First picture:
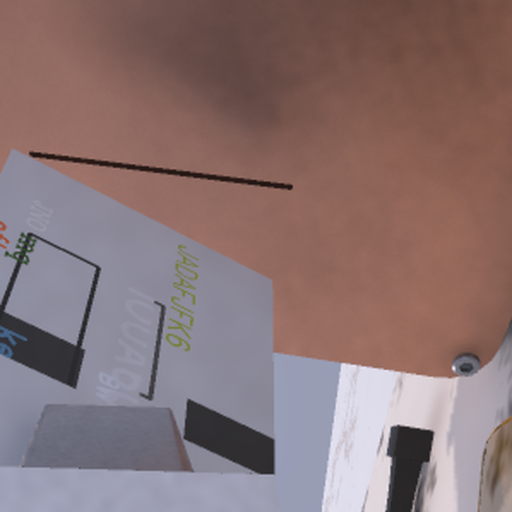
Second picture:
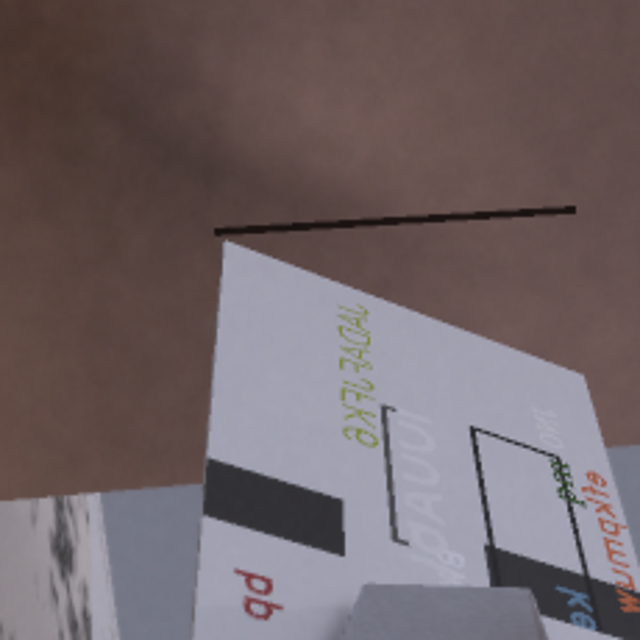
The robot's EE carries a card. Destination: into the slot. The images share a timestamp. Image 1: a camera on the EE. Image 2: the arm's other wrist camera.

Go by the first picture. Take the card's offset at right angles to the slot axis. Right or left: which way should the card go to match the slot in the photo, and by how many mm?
Left, 1 mm

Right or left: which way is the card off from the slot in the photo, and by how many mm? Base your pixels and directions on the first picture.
Right, 1 mm

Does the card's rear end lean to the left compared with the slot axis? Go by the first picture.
no

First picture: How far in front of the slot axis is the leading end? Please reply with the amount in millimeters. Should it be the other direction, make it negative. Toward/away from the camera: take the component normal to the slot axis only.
4

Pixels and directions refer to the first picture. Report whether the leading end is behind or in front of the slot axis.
in front

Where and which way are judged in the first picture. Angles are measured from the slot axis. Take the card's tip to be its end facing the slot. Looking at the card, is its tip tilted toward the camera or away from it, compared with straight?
away

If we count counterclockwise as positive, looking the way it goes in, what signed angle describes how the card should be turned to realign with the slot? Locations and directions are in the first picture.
24°

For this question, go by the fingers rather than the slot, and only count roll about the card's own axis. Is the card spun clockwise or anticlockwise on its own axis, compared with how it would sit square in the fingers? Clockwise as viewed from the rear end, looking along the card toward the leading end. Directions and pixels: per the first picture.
clockwise
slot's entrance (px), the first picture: (158, 170)
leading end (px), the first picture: (145, 217)
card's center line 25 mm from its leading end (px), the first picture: (130, 290)
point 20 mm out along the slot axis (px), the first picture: (138, 223)
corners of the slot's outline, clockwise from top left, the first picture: (34, 151), (287, 184), (286, 189), (34, 157)
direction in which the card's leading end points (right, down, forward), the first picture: [0.14, -0.64, 0.76]
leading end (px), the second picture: (412, 313)
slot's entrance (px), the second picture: (398, 220)
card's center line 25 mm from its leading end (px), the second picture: (426, 421)
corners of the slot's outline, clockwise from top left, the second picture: (221, 227), (569, 206), (568, 214), (222, 235)
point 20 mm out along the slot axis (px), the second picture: (421, 280)
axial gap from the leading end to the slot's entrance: 23 mm
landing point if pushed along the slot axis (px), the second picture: (388, 243)
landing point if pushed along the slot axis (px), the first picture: (167, 156)

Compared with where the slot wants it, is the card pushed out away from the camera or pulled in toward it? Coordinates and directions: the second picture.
Pushed out
